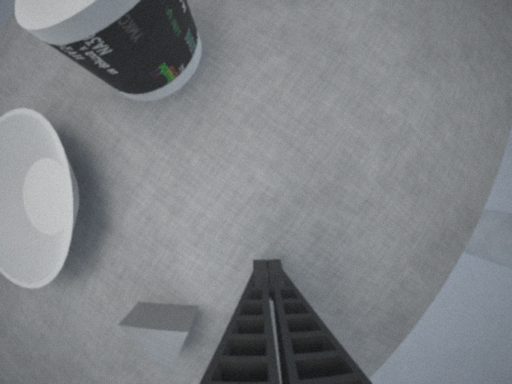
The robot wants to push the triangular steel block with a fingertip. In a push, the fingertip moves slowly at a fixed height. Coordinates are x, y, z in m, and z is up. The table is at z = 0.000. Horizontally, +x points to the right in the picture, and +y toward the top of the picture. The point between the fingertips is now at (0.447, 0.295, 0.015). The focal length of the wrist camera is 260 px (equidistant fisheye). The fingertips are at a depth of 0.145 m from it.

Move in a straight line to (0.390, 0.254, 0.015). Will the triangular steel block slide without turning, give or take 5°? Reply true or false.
false
